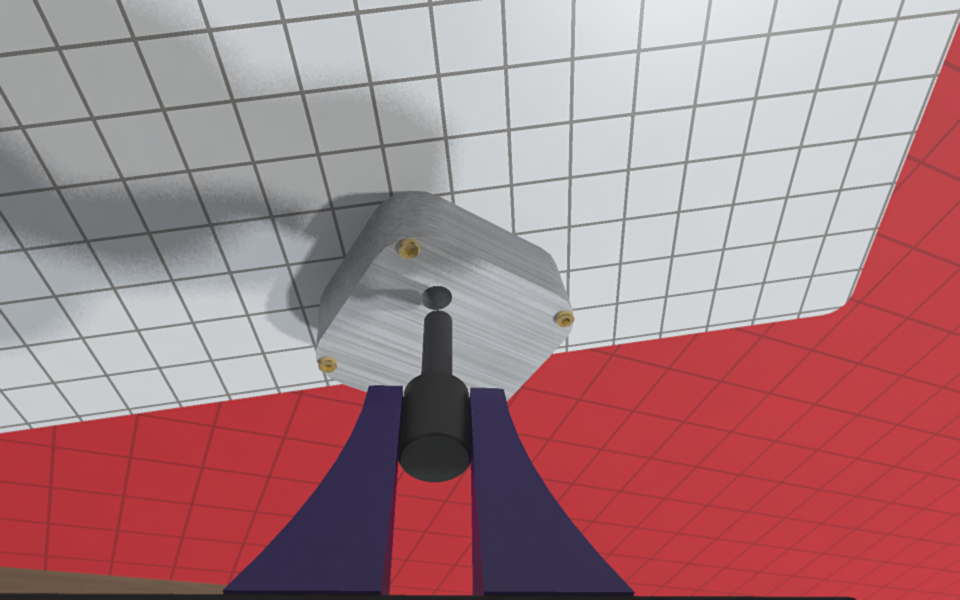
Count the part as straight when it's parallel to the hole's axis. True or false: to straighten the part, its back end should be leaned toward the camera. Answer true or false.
false

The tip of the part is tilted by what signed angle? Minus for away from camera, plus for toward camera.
-5.6°

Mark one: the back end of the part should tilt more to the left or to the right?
right
